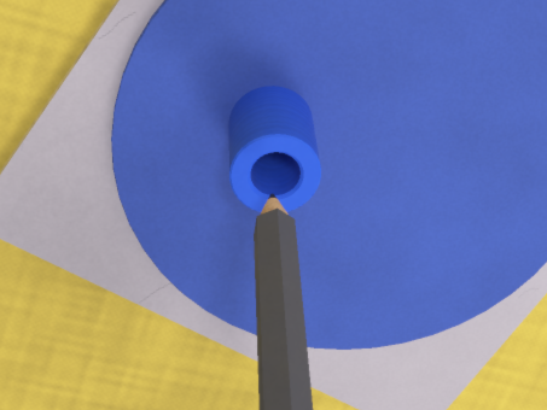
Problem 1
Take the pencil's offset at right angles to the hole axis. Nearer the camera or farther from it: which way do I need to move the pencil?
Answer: Farther from it.
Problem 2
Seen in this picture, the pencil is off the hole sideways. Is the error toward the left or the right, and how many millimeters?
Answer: Toward the left, 1.0 mm
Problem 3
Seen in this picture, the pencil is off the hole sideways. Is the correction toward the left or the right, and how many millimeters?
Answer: Toward the right, 1.0 mm
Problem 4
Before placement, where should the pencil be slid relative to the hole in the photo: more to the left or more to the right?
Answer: It should be slid more to the right.
